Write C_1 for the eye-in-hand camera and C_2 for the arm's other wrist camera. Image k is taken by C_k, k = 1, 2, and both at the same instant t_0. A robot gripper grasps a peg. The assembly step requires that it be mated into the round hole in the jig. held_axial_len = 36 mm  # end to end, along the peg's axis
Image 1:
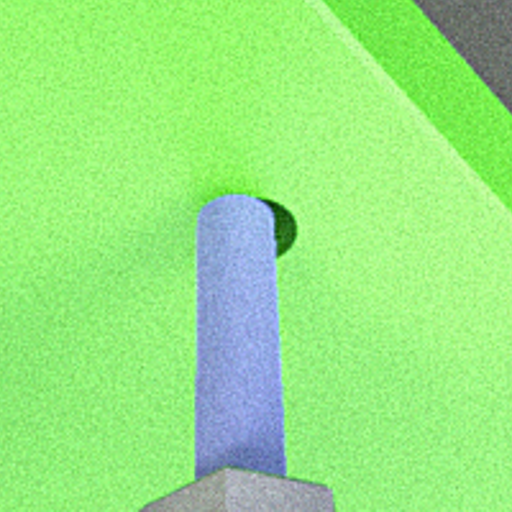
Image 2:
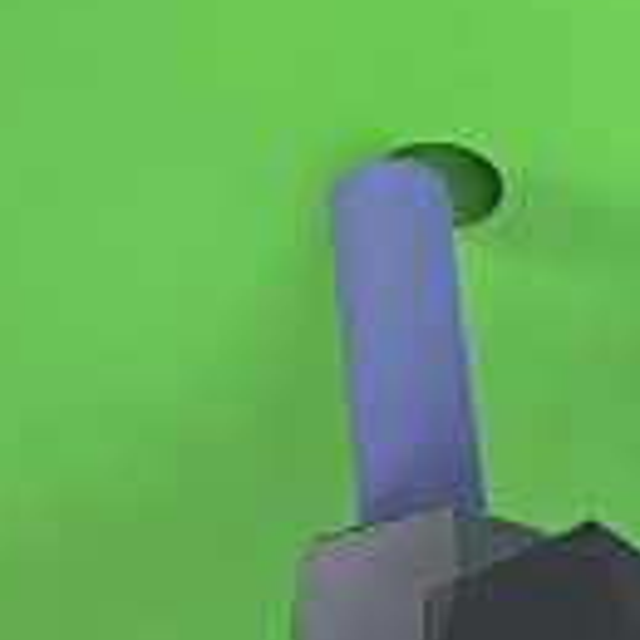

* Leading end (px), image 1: (234, 217)
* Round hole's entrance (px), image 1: (257, 230)
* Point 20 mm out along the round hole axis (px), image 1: (255, 491)
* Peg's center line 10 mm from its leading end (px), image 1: (237, 349)
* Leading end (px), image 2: (386, 192)
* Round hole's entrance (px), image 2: (438, 187)
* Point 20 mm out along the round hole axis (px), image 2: (419, 535)
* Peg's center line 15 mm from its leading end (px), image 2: (416, 464)
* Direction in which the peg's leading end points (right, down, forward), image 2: [-0.14, -0.91, 0.39]
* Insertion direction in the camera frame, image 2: [0.00, -0.88, 0.48]
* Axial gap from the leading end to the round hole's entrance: 0.06 cm
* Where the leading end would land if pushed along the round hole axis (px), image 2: (387, 183)
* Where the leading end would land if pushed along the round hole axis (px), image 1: (235, 211)

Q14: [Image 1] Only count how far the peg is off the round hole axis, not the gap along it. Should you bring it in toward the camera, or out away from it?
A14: Out away from it

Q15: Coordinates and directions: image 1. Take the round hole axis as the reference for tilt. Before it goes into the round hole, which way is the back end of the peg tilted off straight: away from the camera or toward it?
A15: The back end is tilted 9° away from the camera.

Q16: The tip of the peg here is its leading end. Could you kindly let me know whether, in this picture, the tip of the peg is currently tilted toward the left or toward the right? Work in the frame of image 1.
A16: The tip is tilted toward the left.

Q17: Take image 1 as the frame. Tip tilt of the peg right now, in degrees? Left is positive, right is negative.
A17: +3°

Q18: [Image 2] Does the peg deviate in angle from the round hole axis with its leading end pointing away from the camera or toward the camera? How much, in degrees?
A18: 4 degrees toward

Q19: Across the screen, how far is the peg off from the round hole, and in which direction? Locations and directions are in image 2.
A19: 2.5 mm to the left

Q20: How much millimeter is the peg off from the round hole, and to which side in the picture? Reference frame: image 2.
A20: 2.5 mm to the left
